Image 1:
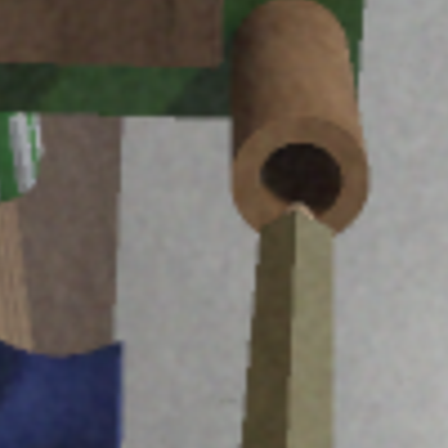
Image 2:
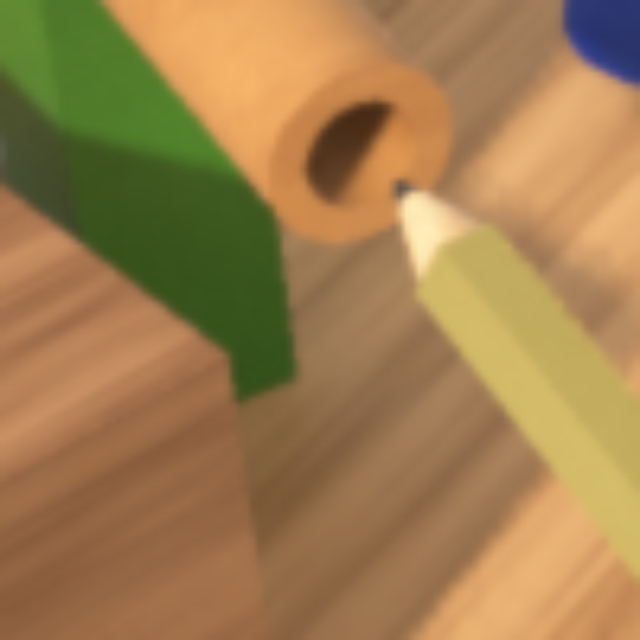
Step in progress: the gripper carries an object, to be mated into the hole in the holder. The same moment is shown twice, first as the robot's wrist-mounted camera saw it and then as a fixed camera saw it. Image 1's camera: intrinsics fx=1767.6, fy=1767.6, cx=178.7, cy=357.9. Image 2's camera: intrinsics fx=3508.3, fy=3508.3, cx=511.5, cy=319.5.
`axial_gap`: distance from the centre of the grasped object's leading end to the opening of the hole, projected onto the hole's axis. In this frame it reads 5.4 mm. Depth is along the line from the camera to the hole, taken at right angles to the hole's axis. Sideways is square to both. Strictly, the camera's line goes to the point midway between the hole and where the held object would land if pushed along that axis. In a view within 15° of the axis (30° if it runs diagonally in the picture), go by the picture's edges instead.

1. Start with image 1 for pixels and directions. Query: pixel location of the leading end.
[297, 204]

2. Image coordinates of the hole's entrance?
[300, 182]

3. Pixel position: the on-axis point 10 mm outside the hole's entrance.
[302, 210]

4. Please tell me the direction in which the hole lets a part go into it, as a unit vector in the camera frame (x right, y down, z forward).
[0.03, -0.47, 0.88]

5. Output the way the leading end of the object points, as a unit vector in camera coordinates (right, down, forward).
[0.07, -0.46, 0.89]

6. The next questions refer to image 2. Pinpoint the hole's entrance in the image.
[361, 154]

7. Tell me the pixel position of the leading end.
[397, 183]

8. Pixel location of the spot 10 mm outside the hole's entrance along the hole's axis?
[408, 208]

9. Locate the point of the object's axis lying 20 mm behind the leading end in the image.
[493, 304]

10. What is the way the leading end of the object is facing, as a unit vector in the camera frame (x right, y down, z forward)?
[-0.46, -0.57, 0.68]

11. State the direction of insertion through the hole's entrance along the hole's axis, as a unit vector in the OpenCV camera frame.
[-0.47, -0.53, 0.71]

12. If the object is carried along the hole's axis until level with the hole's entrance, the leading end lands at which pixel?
[371, 155]

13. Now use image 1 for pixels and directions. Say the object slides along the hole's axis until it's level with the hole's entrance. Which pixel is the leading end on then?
[296, 189]

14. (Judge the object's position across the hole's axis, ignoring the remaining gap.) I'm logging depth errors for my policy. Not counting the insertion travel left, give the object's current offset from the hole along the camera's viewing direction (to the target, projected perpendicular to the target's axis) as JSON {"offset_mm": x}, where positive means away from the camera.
{"offset_mm": 1.0}

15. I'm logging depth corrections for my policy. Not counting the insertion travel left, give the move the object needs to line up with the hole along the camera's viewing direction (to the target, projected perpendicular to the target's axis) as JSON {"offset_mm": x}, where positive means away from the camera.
{"offset_mm": -1.0}

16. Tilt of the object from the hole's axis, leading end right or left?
Right

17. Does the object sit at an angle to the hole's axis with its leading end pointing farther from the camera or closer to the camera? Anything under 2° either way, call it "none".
none

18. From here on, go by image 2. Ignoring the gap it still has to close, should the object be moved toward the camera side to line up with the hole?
Yes

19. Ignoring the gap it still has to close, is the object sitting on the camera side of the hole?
No
